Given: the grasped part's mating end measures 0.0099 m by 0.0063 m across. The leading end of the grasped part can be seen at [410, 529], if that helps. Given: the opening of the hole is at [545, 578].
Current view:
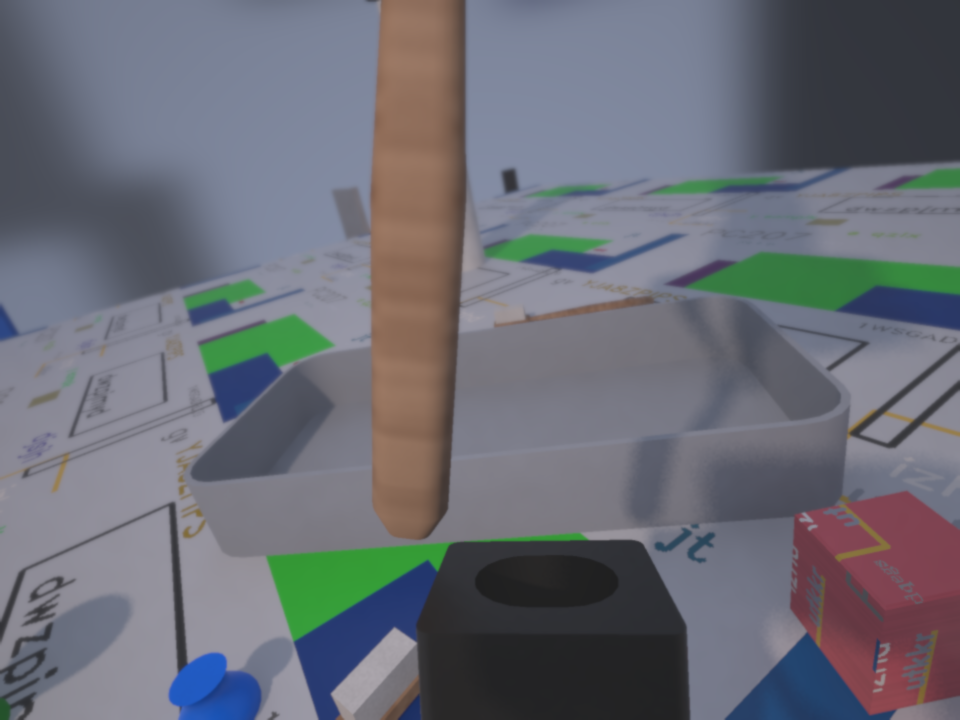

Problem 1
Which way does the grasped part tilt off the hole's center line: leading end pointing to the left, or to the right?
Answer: left

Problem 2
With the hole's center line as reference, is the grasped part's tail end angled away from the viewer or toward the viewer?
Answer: toward

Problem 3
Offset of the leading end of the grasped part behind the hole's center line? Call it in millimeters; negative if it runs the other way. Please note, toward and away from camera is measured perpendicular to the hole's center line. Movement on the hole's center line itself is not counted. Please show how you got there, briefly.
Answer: Leading end at [410, 529], hole at [545, 578]
Gap along the axis ≈ 3.5 mm
Pushed straight in, it lands at [411, 555]
Its miss has a component of 32.2 px away from the viewer
Scale that way ≈ 3.47 px/mm
Offset = 32.2 / 3.47 = 9.3 mm
So: 9.3

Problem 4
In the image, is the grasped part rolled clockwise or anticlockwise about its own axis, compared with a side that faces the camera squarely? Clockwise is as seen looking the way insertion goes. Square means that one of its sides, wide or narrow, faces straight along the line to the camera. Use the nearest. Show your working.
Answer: Across its leading end, its midline runs from [388, 526] to [431, 531]
Square to the camera, that would run from [387, 529] to [432, 528]
So it's rolled about 12° clockwise
So: clockwise

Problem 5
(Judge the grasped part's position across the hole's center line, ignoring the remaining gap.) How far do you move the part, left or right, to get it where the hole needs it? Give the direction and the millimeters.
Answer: 16.6 mm right

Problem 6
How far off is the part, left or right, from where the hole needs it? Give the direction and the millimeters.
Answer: 16.6 mm left

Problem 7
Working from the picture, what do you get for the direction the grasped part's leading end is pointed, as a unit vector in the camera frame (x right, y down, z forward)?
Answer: [-0.07, 0.93, 0.36]

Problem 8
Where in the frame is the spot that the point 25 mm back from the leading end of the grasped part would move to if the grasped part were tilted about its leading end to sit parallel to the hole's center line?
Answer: [399, 342]

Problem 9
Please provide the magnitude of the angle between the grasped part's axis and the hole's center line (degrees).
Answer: 21
